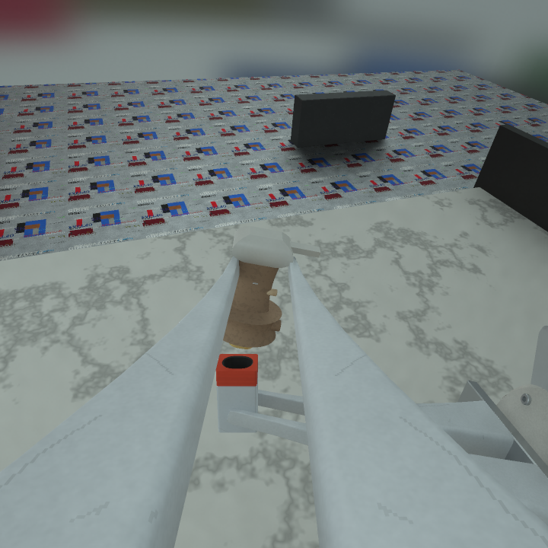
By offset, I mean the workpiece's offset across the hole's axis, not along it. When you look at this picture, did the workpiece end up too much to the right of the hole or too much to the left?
right
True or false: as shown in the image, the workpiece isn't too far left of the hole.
True
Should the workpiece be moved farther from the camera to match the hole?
Yes
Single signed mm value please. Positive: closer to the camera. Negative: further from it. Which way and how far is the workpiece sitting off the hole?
8.3
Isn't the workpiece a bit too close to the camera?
Yes
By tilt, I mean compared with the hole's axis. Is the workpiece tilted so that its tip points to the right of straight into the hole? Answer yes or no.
no
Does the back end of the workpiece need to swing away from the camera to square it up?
Yes
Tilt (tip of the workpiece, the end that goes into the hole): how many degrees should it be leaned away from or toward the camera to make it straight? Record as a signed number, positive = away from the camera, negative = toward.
-13°
